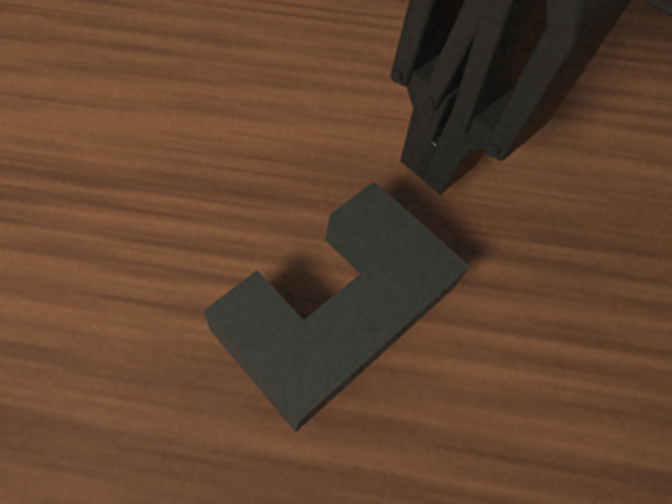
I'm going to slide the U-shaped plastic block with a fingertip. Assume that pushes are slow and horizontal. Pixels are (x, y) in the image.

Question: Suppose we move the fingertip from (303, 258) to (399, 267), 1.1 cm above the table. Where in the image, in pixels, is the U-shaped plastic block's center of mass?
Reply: (343, 305)

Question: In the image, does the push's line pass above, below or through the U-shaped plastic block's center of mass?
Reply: Above it

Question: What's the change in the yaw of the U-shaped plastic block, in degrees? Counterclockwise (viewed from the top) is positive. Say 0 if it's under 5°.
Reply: -15
